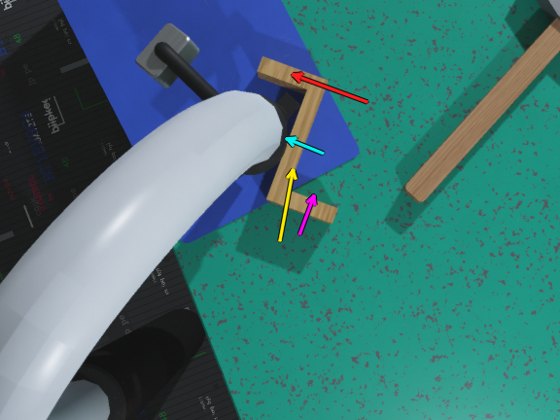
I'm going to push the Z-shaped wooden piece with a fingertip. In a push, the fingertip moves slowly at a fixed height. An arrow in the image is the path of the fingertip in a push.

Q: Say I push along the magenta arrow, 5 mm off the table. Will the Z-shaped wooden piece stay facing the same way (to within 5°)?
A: No.
